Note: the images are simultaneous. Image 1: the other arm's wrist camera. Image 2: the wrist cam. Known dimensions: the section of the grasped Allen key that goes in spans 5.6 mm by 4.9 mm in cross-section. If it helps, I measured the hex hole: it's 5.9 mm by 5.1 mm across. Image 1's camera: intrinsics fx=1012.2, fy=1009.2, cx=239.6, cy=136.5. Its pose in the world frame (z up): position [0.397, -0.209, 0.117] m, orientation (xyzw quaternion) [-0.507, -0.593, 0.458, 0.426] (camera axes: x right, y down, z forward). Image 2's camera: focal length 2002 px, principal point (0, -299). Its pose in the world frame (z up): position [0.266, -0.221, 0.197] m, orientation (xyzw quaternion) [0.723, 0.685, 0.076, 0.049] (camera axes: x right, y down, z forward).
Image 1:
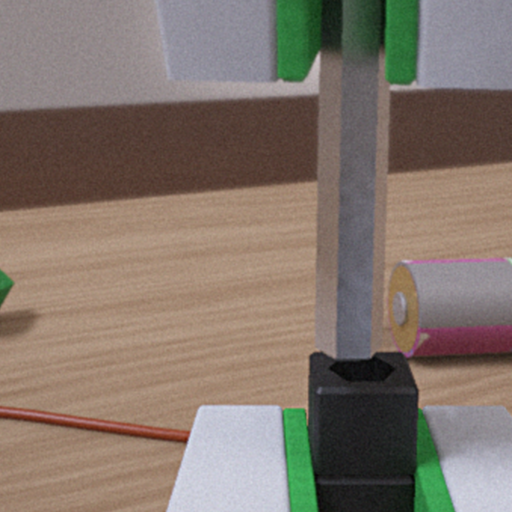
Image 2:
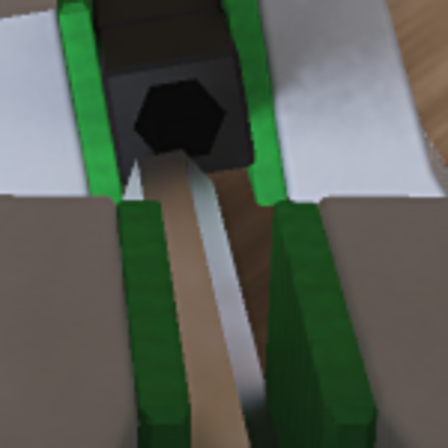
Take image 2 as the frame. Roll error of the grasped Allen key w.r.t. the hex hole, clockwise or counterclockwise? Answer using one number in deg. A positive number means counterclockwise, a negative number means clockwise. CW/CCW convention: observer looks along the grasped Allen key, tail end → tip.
3
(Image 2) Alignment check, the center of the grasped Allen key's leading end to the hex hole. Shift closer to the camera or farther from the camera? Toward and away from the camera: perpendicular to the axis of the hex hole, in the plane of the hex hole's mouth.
Closer
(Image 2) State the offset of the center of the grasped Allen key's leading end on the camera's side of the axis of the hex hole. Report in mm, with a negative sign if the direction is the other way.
-2.9
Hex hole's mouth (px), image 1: (361, 368)
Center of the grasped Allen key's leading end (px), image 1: (348, 349)
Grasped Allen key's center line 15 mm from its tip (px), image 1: (352, 174)
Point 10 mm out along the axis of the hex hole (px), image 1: (364, 258)
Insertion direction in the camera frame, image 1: [0.00, 0.98, 0.21]
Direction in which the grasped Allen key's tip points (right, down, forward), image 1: [0.00, 0.98, 0.21]
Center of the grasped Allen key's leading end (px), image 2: (166, 189)
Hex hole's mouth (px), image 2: (179, 120)
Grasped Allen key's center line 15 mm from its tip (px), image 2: (189, 303)
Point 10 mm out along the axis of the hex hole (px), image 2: (194, 185)
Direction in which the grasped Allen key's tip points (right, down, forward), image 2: [0.00, -0.17, 0.99]
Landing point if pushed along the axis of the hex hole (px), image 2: (162, 168)
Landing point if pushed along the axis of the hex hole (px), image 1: (347, 383)
